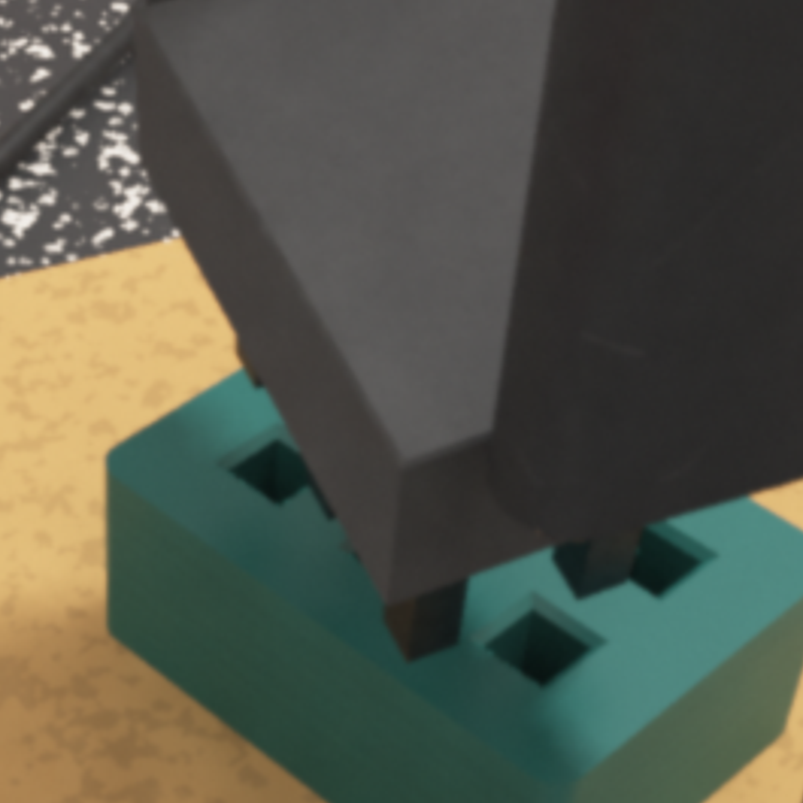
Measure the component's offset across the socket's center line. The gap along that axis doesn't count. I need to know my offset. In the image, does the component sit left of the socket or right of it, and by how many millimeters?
Left of it, 2.9 mm
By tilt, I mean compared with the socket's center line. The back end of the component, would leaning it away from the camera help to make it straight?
Yes
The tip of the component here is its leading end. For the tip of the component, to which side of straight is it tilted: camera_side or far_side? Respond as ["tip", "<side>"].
["tip", "far_side"]
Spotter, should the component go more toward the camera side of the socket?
No
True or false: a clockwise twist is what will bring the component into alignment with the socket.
False
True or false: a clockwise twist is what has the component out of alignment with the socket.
True
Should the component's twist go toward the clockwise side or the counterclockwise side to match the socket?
counterclockwise
